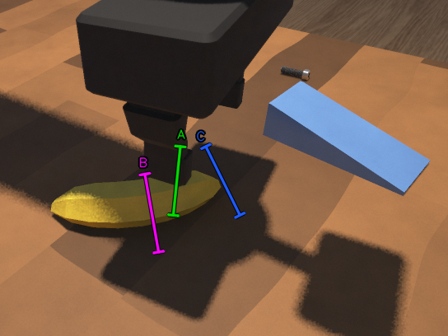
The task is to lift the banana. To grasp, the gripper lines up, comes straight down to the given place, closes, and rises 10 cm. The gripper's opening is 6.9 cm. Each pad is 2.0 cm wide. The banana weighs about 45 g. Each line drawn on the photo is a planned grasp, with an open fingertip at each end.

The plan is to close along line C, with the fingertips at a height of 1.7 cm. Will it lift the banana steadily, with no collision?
No.
